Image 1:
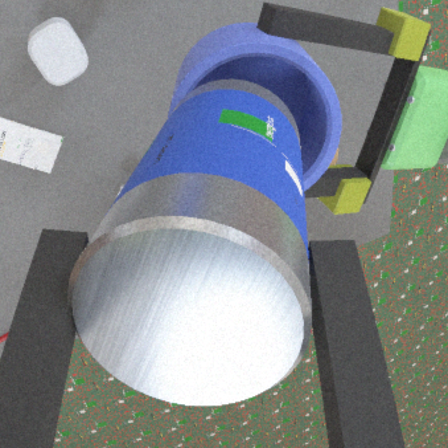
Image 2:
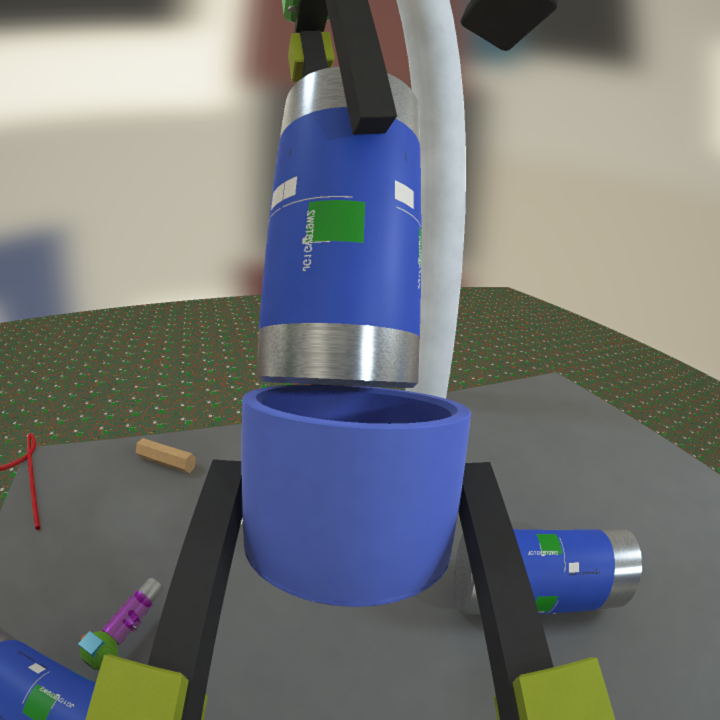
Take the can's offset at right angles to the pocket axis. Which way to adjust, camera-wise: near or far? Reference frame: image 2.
Near.
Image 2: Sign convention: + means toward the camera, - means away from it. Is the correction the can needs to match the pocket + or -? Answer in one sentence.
The correction is +.
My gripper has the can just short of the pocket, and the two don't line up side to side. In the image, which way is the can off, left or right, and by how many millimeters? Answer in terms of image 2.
Left, 8 mm
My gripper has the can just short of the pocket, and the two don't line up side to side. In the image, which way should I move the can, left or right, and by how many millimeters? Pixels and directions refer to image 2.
Right, 8 mm
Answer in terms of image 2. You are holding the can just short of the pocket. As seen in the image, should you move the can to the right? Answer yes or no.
Yes
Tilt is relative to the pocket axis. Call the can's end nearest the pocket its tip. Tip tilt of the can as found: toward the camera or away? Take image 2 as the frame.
As found, the tip is tilted 7° toward the camera.
